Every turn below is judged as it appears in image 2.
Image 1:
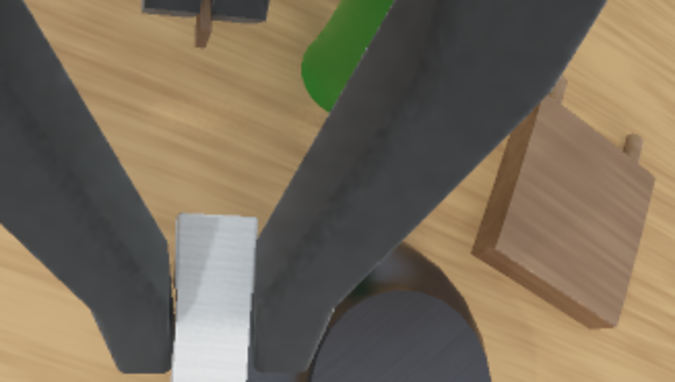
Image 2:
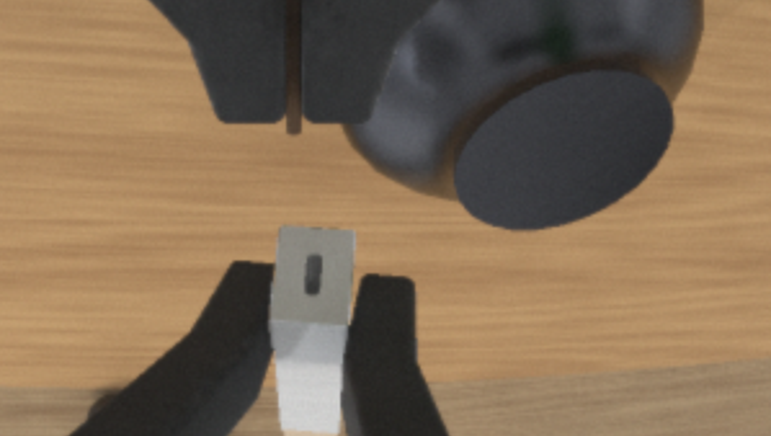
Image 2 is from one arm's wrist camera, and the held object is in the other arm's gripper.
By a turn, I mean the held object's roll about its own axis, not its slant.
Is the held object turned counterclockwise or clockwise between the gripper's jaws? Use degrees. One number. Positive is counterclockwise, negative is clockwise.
3

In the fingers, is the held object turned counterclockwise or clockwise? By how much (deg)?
3° counterclockwise
